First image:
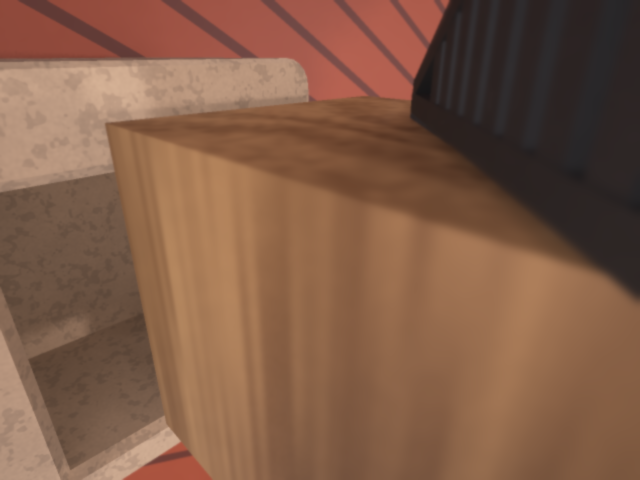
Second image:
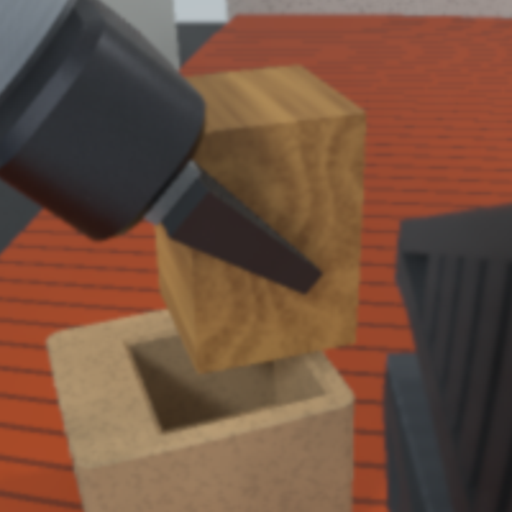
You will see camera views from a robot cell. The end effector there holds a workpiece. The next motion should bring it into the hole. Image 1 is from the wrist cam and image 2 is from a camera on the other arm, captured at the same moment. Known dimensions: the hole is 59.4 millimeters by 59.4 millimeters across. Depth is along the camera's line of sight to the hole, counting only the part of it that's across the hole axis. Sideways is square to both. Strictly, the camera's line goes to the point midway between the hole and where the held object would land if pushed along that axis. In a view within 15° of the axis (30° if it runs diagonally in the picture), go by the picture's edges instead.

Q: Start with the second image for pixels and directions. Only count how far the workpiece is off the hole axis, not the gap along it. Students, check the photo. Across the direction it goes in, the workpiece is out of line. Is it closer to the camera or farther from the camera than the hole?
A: Farther

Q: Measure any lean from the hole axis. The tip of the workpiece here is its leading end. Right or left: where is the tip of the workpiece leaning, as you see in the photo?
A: left

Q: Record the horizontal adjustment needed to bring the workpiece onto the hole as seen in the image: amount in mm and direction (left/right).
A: 12.8 mm left
